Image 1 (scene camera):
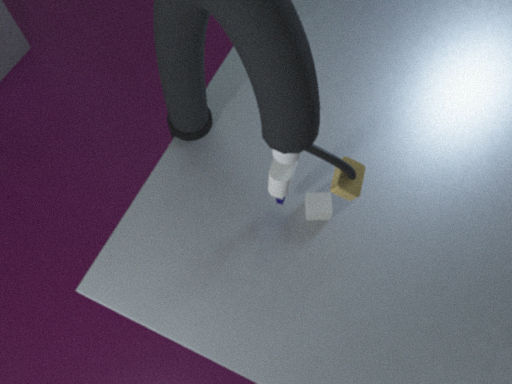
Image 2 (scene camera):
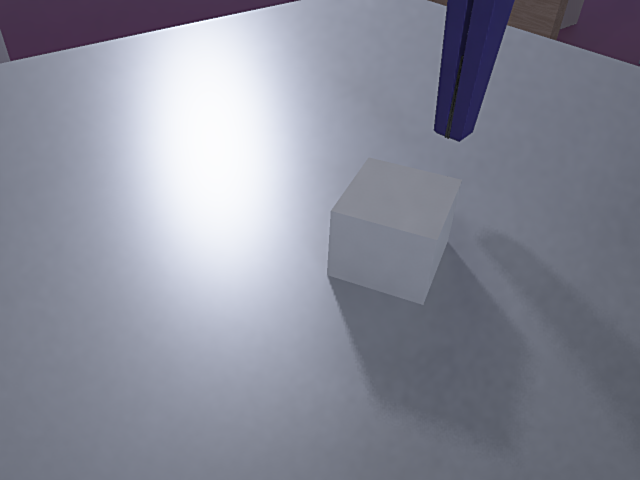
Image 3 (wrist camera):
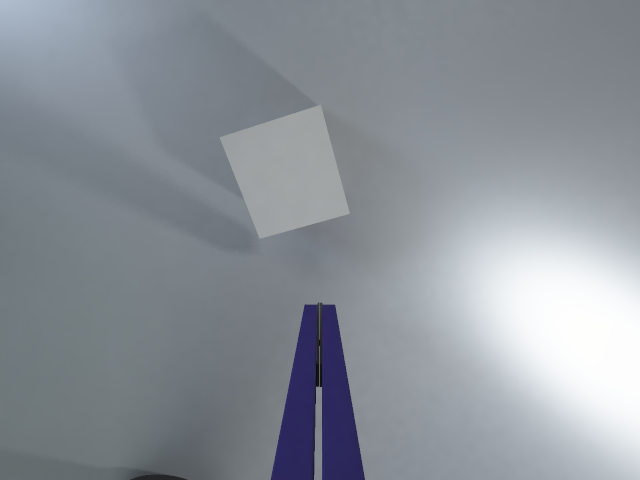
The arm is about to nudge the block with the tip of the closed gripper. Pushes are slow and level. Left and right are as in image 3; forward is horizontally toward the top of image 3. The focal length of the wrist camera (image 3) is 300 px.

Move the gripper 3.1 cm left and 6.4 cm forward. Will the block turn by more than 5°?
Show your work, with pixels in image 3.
The push goes from (319, 312) to (246, 185).
In image 3, it goes mostly up.
The center of mass is at (291, 170). Projected to the push's height, it's at (288, 175).
The push's line passes left of the center of mass.
Pushing up, left of the center of mass, turns it clockwise.
Answer: Yes

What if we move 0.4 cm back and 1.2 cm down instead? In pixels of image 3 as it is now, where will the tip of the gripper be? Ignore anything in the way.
(319, 305)

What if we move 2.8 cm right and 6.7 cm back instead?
(367, 408)

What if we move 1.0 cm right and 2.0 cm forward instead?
(341, 278)

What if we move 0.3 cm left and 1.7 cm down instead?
(314, 294)

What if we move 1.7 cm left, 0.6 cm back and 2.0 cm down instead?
(290, 300)

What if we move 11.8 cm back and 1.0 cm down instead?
(319, 448)
